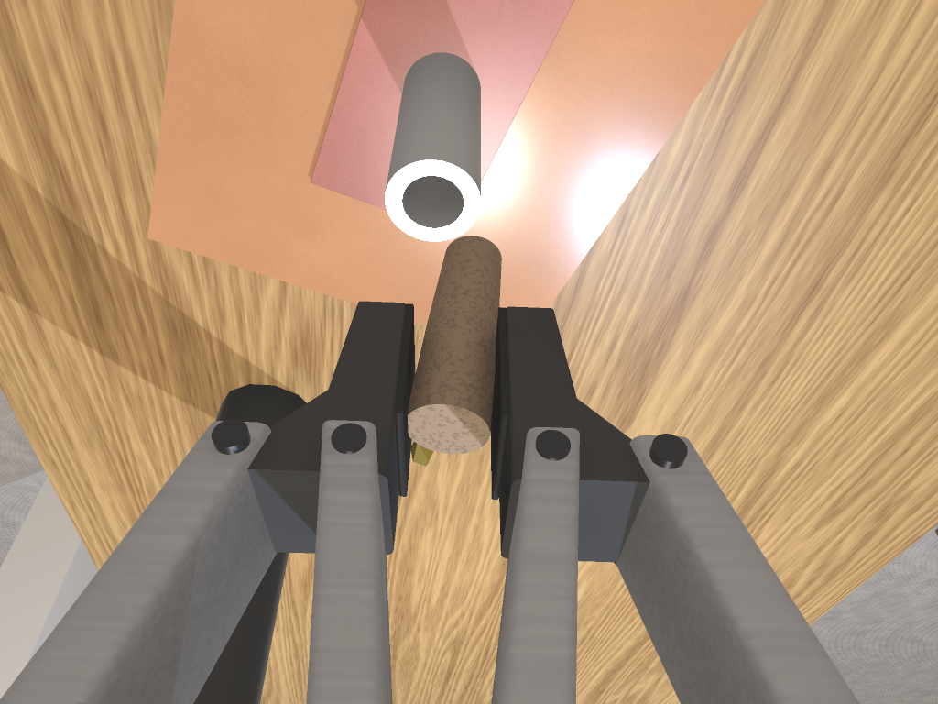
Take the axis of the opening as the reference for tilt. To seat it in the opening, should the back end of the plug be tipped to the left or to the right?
right
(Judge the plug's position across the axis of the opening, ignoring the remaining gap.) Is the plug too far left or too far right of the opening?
right
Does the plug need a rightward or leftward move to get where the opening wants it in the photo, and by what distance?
Leftward, 8.6 mm
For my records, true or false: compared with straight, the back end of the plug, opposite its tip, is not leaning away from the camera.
False
